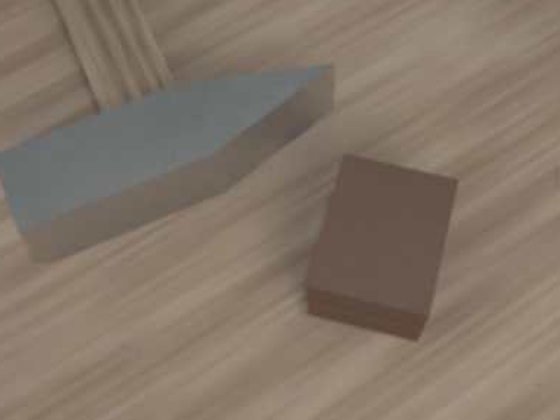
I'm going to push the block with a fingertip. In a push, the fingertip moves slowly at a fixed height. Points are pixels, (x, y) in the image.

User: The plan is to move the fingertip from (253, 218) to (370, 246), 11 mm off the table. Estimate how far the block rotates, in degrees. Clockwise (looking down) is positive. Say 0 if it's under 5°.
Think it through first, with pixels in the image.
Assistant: In the image, it goes mostly right.
The center of mass is at (381, 249).
The push's line passes through the center of mass.
Pushing right, through the center of mass, slides it with almost no turn.
Answer: 0
